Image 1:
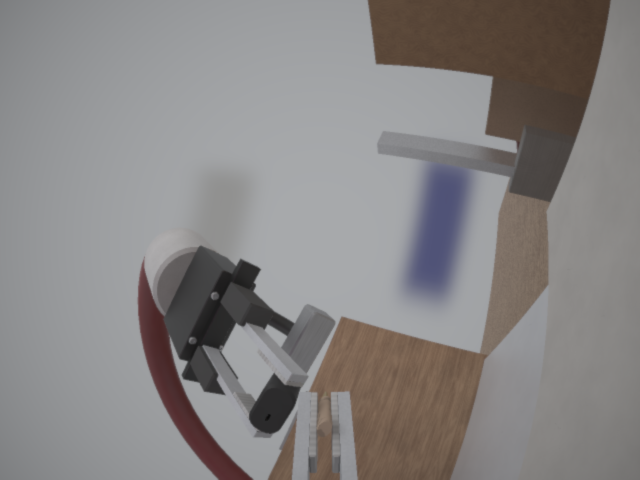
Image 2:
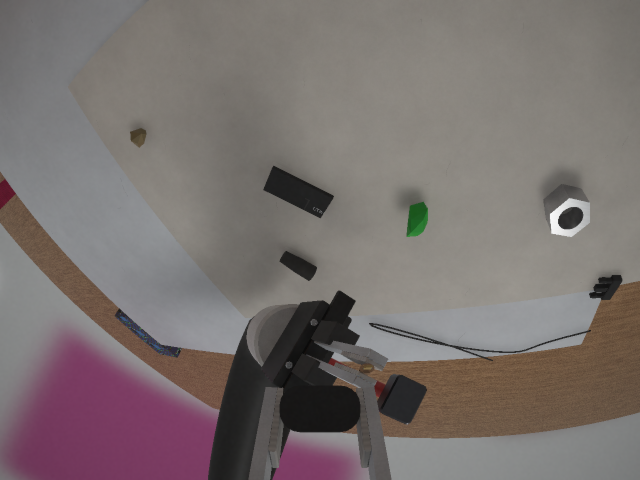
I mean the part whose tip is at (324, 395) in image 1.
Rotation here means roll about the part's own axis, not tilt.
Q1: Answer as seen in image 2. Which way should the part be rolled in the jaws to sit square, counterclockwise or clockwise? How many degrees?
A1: Clockwise, 29°
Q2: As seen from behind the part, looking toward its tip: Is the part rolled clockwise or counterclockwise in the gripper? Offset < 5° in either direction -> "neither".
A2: Clockwise
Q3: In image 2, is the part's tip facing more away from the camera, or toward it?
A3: Toward
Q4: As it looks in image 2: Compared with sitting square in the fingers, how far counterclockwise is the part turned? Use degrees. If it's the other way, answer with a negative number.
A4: 29
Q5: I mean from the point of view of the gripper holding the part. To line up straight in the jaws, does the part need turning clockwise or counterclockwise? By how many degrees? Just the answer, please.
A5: Counterclockwise, 29°
